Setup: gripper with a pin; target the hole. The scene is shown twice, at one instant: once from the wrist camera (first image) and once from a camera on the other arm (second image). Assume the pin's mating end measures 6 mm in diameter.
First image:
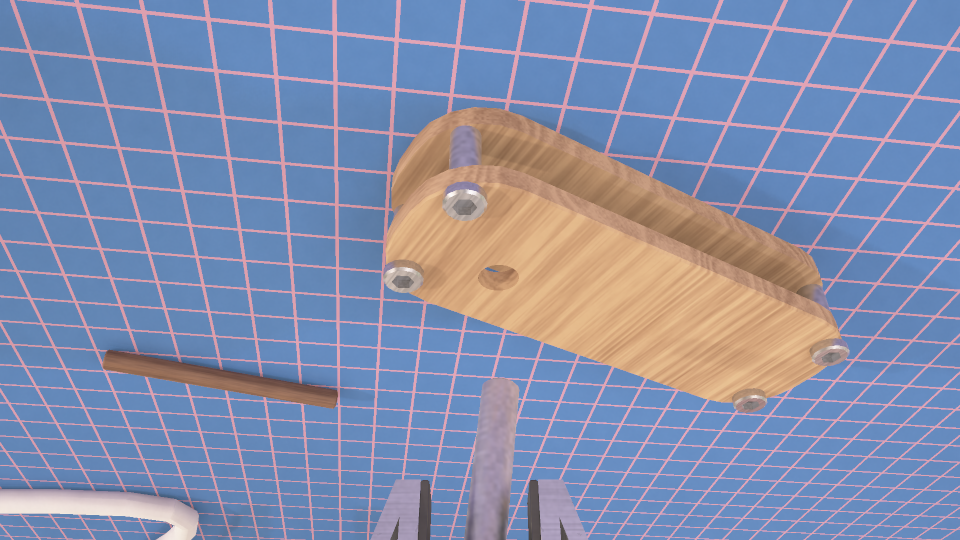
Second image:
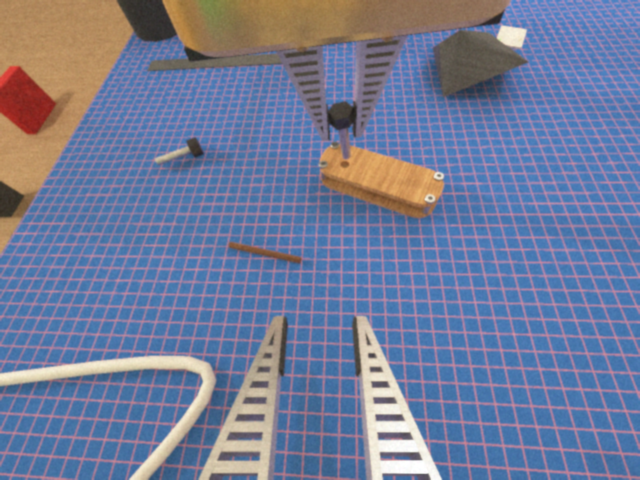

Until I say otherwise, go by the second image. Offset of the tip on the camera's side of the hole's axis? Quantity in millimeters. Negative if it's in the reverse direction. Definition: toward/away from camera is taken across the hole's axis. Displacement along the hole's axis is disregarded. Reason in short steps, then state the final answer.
The second image: tip at (346, 156), hole at (345, 164)
The first image: tip at (500, 386), hole at (498, 278)
Let g be the gap along the axis, d the offset away from the second image's camera, and s the offset to the right in the second image
s ≈ 1.2 mm
In the second image it looks 5.2 mm out along the axis: 0.67 g + 0.75 d = 5.2
In the first image it looks 17.4 mm out along the axis: 0.78 g - 0.62 d + 0.1 s = 17.4
Solving: g = 16.2 mm, d = -7.5 mm
So: 7.5

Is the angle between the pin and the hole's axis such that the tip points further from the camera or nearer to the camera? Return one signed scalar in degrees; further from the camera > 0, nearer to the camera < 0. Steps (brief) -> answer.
Tip at (346, 156)
30 mm back along its center line: (341, 120)
If it were straight, that would be at (347, 119)
The difference has a component of 0.5 px nearer to the camera
At about 1.22 px/mm, that's 0.5 / 1.22 = 0.4 mm
Its tail end leans asin(0.4 / 30) = 1° that way, so its tip points further from the camera
So: 1

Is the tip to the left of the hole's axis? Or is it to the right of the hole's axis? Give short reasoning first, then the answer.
Tip at (346, 156), hole at (345, 164)
Gap along the axis ≈ 16.2 mm
Pushed straight in, it lands at (346, 172)
Its miss has a component of 1.7 px to the right
Scale that way ≈ 1.4 px/mm
Offset = 1.7 / 1.4 = 1.2 mm
So: right
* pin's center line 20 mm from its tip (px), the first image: (488, 505)
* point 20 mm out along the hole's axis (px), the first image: (500, 381)
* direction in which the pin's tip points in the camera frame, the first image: [0.10, -0.77, 0.63]
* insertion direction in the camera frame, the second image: [0.07, 0.46, 0.88]
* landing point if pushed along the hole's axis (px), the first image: (499, 305)

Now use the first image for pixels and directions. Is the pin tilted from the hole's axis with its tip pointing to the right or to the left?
right

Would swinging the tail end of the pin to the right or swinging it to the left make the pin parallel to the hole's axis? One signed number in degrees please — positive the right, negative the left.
6
